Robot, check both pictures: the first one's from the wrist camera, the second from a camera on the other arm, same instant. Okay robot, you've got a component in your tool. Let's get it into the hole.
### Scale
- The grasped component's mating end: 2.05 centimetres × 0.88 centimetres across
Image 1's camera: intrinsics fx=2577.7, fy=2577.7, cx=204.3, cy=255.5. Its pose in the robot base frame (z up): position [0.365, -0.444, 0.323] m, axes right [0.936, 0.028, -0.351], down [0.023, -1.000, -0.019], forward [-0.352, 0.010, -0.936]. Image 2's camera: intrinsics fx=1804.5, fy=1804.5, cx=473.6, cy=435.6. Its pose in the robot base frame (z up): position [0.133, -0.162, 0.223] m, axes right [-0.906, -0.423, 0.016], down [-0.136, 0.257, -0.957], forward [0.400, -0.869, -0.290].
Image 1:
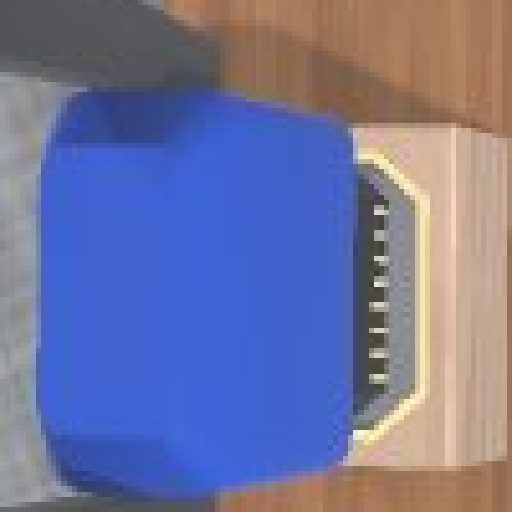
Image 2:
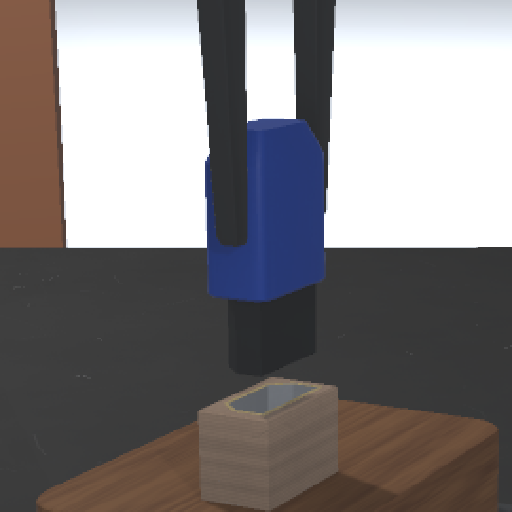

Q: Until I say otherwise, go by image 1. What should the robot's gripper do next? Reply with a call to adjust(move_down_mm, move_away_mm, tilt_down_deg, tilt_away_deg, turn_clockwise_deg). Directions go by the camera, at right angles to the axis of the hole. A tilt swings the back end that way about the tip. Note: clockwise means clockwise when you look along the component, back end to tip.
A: adjust(0.1, -0.1, 0, 0, 0)
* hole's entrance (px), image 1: (360, 296)
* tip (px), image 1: (332, 294)
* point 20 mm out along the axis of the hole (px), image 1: (277, 294)
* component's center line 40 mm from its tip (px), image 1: (133, 291)
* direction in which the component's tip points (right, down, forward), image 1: [0.35, 0.02, 0.94]
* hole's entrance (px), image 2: (269, 397)
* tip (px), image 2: (269, 362)
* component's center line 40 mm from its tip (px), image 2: (265, 149)
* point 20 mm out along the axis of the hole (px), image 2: (267, 293)
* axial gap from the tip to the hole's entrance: 6.9 mm
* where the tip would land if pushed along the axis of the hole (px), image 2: (269, 397)
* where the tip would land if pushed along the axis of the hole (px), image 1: (358, 294)
